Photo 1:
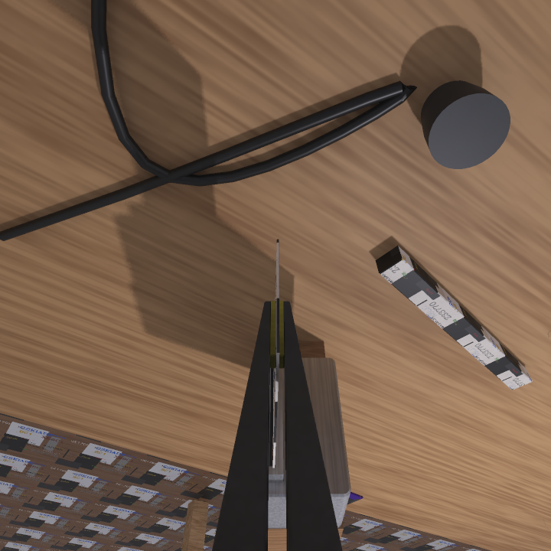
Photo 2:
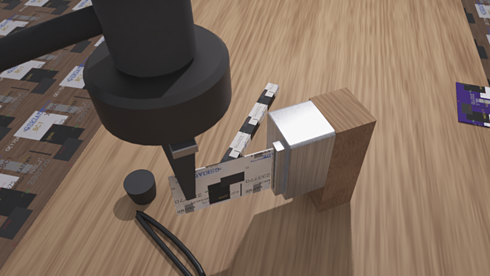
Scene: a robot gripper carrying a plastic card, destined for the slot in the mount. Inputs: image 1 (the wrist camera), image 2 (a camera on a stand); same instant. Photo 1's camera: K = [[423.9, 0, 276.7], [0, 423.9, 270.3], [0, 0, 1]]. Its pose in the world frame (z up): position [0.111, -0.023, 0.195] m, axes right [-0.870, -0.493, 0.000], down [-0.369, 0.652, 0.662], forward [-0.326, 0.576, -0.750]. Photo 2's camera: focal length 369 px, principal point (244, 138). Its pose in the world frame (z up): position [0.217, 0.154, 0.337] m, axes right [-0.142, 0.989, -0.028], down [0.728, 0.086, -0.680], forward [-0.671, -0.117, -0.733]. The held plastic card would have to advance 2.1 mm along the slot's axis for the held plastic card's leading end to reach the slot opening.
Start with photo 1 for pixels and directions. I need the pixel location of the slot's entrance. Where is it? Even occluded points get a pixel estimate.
(272, 409)

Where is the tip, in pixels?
(274, 411)

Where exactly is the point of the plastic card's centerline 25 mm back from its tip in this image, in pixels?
(275, 383)

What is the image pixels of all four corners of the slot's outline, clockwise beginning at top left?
(270, 363), (274, 363), (274, 463), (269, 463)

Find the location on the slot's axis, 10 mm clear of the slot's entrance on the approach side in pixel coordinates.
(272, 397)

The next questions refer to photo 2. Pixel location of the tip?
(271, 169)

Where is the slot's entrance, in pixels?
(273, 171)

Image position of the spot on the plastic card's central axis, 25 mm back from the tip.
(244, 177)

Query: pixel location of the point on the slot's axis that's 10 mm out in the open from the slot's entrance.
(263, 174)

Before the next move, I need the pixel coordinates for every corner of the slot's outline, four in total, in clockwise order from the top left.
(274, 149), (275, 151), (273, 190), (272, 188)

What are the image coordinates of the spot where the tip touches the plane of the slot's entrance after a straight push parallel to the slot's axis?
(273, 168)

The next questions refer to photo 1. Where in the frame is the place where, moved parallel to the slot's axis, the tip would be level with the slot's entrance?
(274, 413)

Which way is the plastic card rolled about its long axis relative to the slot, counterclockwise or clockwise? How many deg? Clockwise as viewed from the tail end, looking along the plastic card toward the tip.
0.0°

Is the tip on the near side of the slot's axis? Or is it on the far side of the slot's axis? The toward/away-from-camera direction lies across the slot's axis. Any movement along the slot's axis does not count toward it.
near side

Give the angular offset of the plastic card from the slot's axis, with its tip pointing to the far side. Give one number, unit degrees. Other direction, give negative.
2.0

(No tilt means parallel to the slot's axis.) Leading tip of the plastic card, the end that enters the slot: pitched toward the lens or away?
Away

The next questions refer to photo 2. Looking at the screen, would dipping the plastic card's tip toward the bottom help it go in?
No
